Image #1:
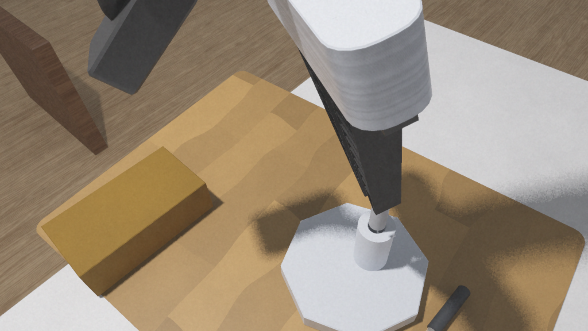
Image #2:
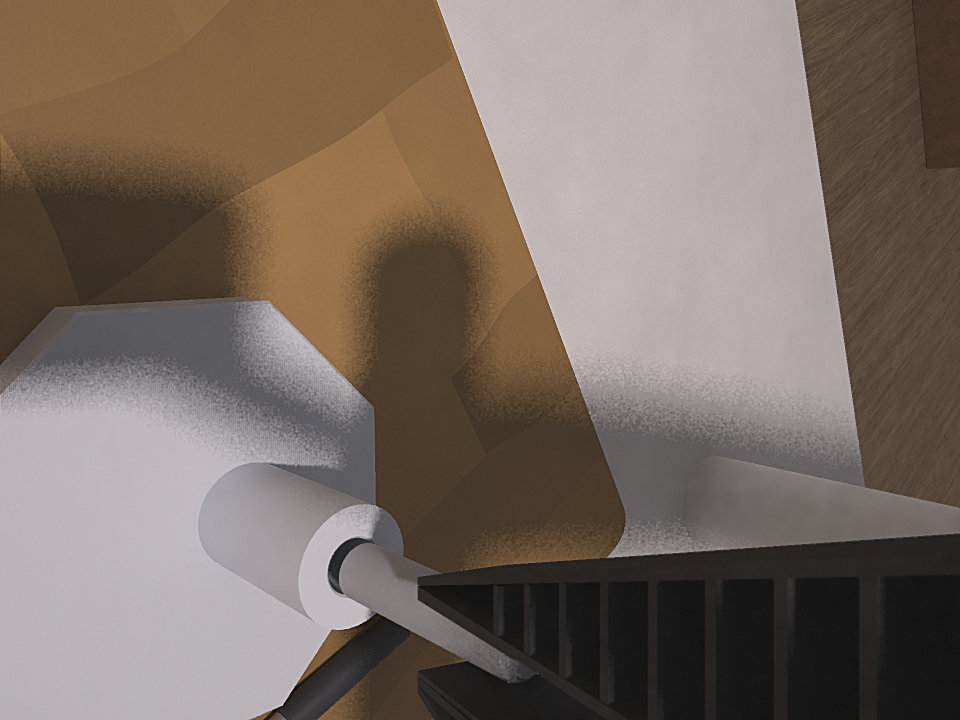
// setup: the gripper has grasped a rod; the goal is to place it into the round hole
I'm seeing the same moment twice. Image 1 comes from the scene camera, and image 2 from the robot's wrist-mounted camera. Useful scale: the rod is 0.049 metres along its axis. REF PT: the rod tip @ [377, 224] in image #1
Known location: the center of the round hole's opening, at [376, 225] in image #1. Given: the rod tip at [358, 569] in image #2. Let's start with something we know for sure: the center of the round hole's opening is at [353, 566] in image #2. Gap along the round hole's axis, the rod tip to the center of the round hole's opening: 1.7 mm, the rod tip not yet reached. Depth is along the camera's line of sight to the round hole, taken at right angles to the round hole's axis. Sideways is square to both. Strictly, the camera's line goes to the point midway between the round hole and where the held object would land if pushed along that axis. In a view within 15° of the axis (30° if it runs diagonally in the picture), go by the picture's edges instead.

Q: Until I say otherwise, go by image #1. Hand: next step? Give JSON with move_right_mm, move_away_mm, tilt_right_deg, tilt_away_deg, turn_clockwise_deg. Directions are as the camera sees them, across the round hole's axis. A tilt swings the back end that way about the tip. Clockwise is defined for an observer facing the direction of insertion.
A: {"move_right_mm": 0.0, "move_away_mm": 0.0, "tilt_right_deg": 0, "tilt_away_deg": 0, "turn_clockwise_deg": 0}
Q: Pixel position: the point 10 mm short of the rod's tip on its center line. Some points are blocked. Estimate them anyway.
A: [378, 216]
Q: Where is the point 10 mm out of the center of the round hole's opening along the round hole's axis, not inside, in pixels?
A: [378, 218]
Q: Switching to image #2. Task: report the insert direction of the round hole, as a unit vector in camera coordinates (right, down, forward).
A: [-0.70, -0.11, 0.71]
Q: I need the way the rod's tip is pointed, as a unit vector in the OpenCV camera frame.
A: [-0.70, -0.10, 0.71]
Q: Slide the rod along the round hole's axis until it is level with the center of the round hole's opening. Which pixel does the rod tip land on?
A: [353, 566]
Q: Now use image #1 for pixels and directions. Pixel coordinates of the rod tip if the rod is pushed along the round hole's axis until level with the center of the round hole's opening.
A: [376, 225]
